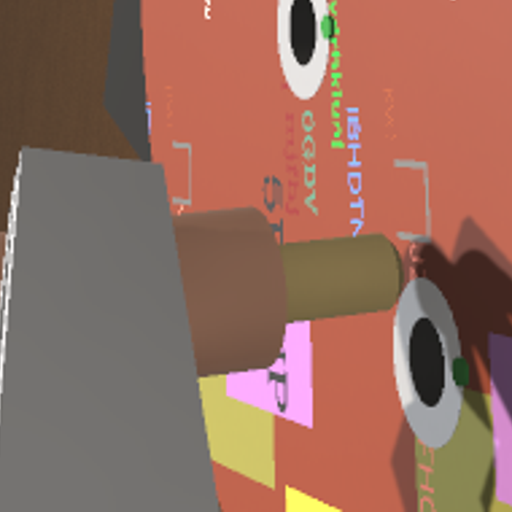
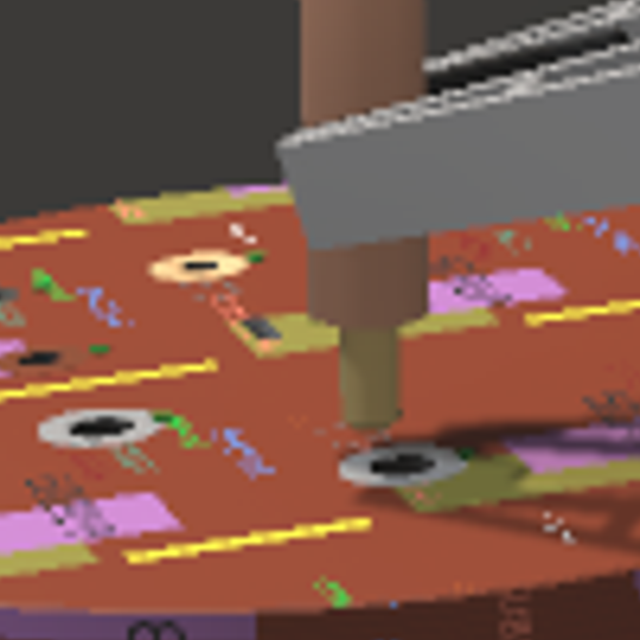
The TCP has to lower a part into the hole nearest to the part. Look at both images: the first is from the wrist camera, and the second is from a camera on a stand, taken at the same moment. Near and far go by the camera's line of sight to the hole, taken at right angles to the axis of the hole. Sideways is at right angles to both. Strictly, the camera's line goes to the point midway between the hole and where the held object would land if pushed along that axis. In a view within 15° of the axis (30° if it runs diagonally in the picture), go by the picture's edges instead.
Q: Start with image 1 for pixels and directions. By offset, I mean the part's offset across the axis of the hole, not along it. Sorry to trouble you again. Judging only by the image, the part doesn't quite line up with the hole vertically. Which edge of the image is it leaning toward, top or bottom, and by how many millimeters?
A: Top, 7 mm
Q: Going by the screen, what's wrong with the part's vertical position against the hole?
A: It's high
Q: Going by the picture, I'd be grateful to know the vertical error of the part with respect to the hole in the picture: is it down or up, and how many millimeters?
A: Up, 7 mm
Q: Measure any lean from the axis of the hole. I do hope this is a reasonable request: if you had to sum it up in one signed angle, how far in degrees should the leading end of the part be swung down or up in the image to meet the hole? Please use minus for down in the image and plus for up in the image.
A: -2.5°
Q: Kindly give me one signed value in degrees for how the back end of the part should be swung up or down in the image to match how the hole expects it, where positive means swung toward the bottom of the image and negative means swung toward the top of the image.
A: -2.5°
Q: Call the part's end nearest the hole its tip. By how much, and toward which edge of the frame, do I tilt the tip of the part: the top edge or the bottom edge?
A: 2.5° toward the bottom edge
